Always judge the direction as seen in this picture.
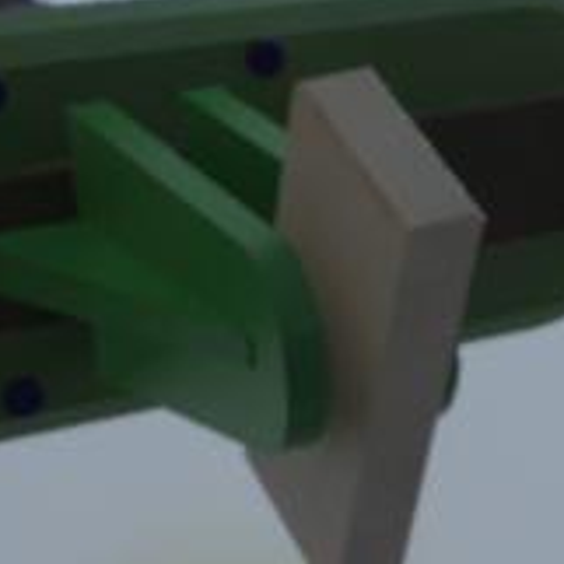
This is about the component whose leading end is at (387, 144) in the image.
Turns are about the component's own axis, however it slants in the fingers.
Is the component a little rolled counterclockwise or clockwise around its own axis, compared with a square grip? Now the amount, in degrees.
6 degrees counterclockwise
